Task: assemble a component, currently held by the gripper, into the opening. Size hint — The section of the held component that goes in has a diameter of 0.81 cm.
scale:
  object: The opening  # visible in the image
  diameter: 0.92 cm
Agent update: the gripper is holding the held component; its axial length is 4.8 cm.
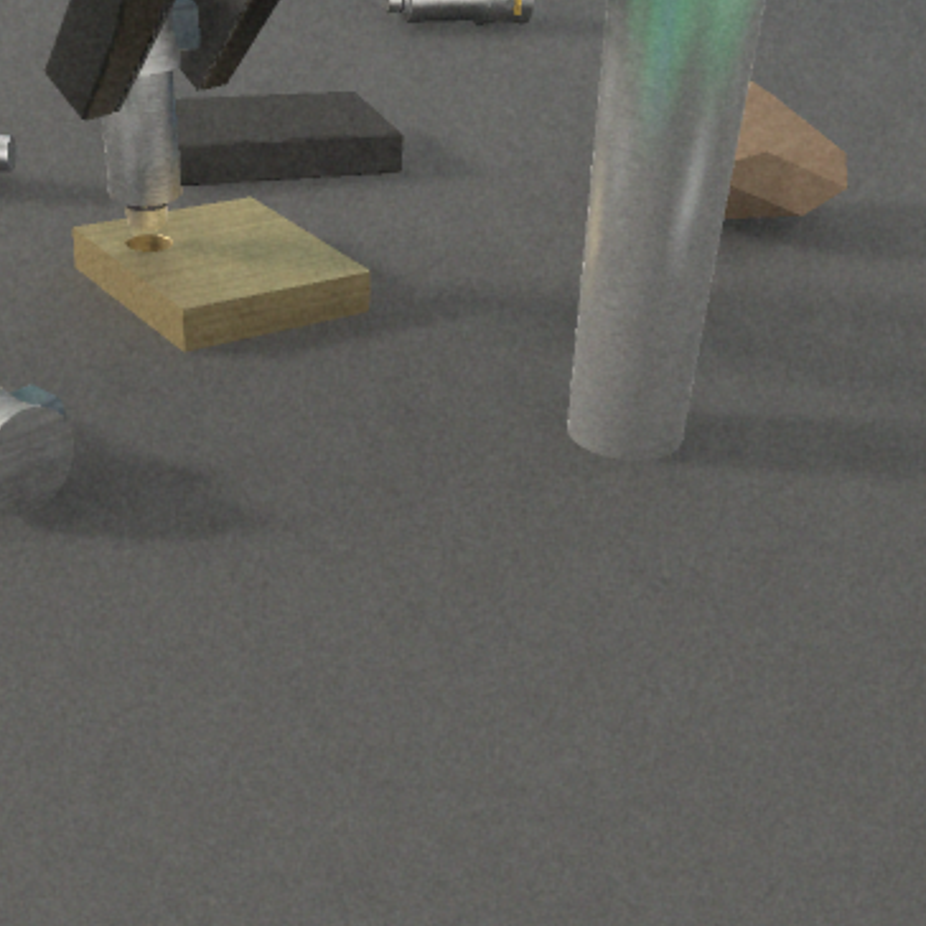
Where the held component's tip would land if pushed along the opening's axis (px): (148, 244)
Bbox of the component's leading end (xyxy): [128, 216, 167, 230]

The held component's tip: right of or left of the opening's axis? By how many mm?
Left, 0.1 mm

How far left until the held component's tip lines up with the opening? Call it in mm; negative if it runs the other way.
-0.1
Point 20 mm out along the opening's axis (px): (145, 144)
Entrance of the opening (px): (149, 242)
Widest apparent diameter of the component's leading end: 39 px
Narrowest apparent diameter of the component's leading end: 14 px
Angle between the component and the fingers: 35°
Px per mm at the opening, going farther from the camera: 1.8
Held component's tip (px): (147, 223)
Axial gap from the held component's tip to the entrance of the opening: 4.4 mm
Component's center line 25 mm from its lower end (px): (137, 97)

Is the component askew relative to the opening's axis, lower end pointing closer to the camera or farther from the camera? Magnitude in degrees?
0°
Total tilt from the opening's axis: 3°
